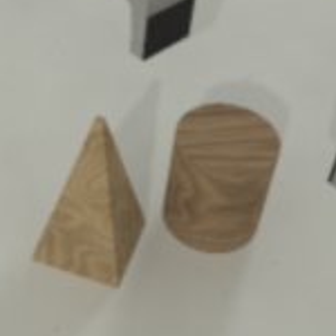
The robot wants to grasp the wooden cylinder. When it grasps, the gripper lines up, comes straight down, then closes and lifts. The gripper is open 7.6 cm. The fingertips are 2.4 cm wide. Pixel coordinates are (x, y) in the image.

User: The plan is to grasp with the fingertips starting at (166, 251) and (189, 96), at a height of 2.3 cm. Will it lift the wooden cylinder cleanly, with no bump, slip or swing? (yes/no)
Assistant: yes
